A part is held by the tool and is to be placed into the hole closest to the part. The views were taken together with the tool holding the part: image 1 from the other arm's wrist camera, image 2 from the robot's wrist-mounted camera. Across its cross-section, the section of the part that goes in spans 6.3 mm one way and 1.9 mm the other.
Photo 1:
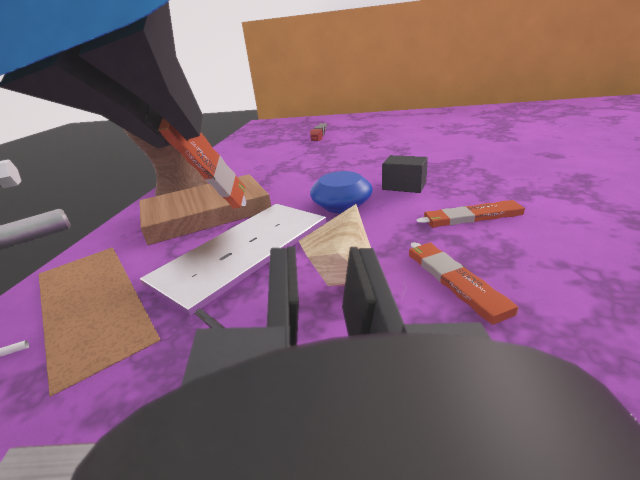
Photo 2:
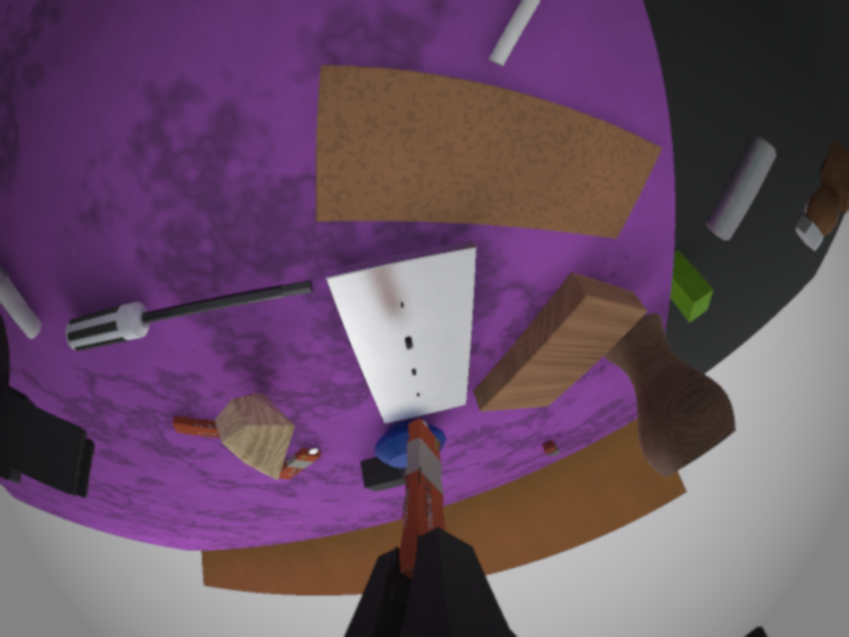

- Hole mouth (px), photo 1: (253, 239)
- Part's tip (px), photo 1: (245, 204)
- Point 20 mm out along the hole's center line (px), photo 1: (247, 213)
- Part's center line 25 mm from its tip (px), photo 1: (224, 180)
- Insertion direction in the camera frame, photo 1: [0.09, 0.86, 0.50]
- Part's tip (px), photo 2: (424, 423)
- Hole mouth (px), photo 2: (414, 372)
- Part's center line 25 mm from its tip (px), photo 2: (424, 461)
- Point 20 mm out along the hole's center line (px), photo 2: (423, 409)
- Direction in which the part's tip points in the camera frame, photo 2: [0.00, -0.30, 0.96]
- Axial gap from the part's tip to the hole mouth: 26.9 mm
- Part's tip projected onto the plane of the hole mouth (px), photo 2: (411, 371)
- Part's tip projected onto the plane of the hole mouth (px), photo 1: (253, 240)
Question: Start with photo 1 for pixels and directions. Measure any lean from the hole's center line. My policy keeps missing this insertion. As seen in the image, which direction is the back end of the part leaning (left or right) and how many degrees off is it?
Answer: Left, 20 degrees
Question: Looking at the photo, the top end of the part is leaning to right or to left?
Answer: left
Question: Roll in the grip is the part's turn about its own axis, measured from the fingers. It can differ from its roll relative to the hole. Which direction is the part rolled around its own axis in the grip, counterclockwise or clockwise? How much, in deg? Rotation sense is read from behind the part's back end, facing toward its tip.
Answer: Hard to tell from this view: somewhere between 16° clockwise and 12° counterclockwise. I'd look again from closer, or from another side.
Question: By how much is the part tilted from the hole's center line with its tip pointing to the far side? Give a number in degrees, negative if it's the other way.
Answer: 28
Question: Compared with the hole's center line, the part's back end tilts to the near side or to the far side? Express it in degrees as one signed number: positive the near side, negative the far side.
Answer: 28
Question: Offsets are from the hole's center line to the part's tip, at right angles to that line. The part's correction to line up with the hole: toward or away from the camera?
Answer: Away
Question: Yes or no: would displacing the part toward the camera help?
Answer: No
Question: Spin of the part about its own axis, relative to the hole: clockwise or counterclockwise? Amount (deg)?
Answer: Can't tell exactly from this view: probably between 22° counterclockwise and 50° counterclockwise. A closer look or another angle would help.
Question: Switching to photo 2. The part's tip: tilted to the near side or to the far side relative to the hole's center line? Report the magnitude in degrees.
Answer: 33° to the far side
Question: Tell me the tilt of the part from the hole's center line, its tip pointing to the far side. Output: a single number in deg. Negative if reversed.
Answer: 33
